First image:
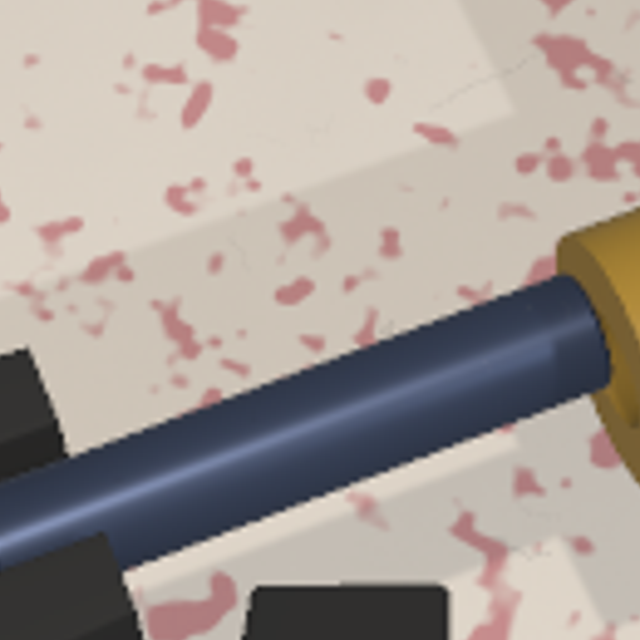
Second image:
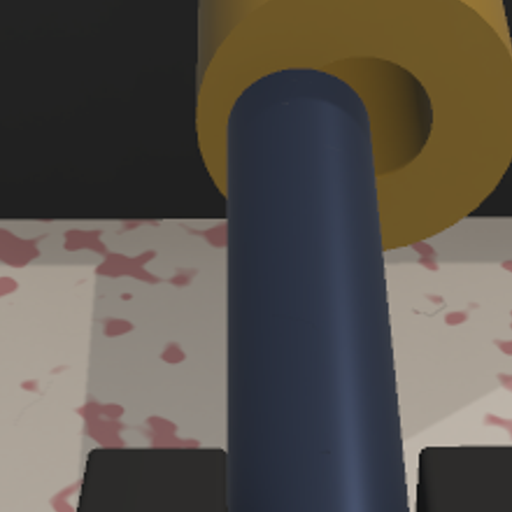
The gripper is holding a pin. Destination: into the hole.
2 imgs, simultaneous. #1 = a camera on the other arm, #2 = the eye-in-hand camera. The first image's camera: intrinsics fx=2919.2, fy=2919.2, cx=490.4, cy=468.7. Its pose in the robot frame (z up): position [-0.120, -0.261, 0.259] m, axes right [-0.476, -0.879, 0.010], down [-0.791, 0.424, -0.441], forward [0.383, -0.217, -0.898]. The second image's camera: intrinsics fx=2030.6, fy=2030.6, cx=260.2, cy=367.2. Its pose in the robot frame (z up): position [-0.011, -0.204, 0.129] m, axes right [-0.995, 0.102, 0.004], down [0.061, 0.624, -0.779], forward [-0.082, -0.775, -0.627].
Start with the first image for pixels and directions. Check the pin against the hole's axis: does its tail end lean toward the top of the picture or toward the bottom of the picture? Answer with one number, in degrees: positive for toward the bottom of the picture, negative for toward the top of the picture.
0.1
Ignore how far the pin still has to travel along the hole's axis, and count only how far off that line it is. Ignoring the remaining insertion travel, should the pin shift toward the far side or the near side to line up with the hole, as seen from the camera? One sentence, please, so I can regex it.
It should shift toward the near side.
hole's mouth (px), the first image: (613, 369)
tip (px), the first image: (589, 328)
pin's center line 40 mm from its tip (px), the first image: (118, 506)
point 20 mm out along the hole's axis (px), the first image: (379, 457)
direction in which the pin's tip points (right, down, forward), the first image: [0.92, -0.35, 0.18]
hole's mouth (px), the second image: (359, 120)
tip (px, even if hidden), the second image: (298, 126)
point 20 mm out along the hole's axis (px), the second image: (376, 293)
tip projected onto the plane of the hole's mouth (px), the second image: (298, 125)
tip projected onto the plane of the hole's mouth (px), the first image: (591, 328)
